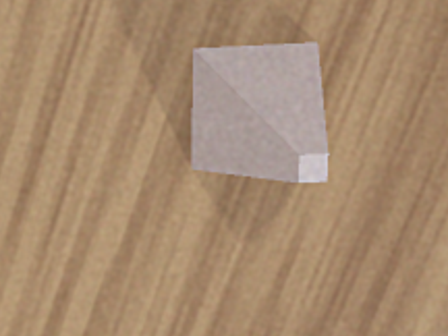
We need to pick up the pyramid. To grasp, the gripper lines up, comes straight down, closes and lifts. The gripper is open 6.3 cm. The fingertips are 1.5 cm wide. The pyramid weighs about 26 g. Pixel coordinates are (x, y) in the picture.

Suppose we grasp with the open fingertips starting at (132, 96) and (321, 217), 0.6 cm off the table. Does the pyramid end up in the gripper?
No.
